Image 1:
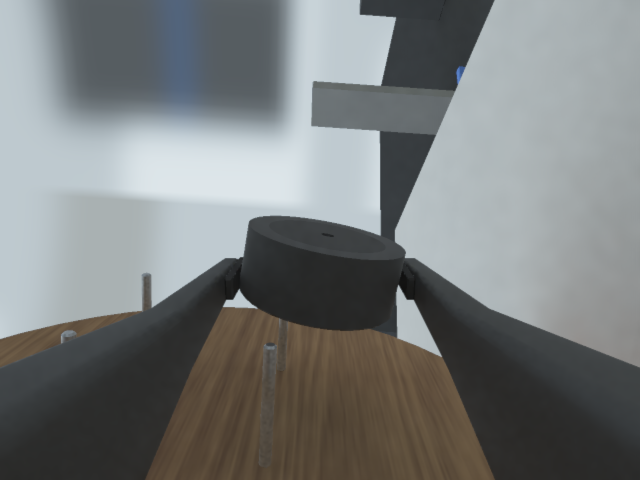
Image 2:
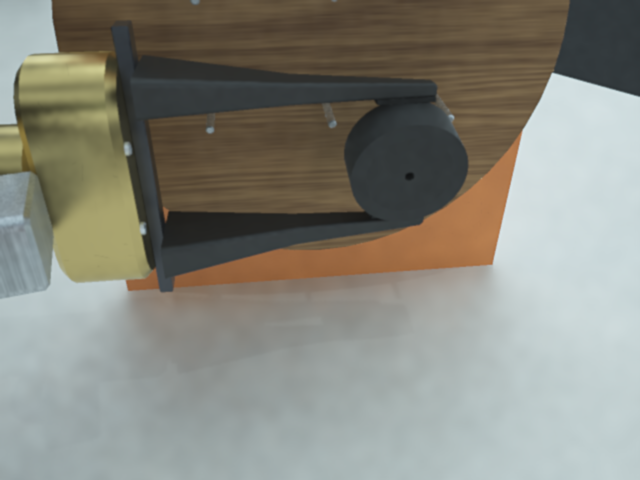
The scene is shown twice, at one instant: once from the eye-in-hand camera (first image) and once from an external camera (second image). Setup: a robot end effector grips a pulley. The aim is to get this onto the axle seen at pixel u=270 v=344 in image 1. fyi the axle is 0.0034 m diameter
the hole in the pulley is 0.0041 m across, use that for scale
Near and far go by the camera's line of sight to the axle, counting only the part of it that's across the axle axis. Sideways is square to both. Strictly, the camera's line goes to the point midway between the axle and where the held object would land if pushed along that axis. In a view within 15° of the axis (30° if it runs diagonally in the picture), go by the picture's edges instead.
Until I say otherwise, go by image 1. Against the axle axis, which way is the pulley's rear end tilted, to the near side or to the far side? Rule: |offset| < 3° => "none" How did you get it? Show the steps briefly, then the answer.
If it were straight, the pulley would be seen about 70° from end-on
It's seen about 70° from end-on
Its rear end leans 70 - 70 = 0°
Final answer: none

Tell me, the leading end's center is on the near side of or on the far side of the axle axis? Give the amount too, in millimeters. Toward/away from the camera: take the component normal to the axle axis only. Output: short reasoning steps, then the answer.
Image 1: leading end at [315, 297], axle at [270, 344]
Image 2: leading end at [399, 148], axle at [332, 124]
Let g be the gap along the axis, d the offset away from image 1's camera, and s the offset to the right in image 1
s ≈ 11.9 mm
In image 1 it looks 14.8 mm out along the axis: 0.9 g + 0.44 d - 0.03 s = 14.8
In image 2 it looks 24.3 mm across the axis (right is positive): 0.97 d - 0.26 s = 24.3
Solving: g = 3.0 mm, d = 28.2 mm
Final answer: far side, 28.2 mm

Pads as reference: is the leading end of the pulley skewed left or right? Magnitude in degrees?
left, 11°

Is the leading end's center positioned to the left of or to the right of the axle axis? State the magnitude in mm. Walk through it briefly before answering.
Leading end at [315, 297], axle at [270, 344]
Gap along the axis ≈ 3.0 mm
Pushed straight on, it lands at [314, 306]
Its miss has a component of 41.5 px right
Scale that way ≈ 3.5 px/mm
Offset = 41.5 / 3.5 = 11.9 mm
Final answer: right, 11.9 mm

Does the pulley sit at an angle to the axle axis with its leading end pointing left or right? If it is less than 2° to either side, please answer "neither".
left

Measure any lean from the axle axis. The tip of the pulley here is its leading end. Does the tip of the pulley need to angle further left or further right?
Further right

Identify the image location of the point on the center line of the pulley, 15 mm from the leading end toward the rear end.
[324, 252]

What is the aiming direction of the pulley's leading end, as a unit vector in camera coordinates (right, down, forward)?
[-0.19, 0.96, 0.21]

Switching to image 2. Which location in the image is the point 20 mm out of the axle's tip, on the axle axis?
[339, 146]

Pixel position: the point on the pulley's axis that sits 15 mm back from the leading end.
[406, 168]

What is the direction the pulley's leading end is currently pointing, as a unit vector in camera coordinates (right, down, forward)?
[-0.11, -0.68, 0.73]

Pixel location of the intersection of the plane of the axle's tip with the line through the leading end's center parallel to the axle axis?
[397, 144]

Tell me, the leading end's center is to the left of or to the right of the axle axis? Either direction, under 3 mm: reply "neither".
right
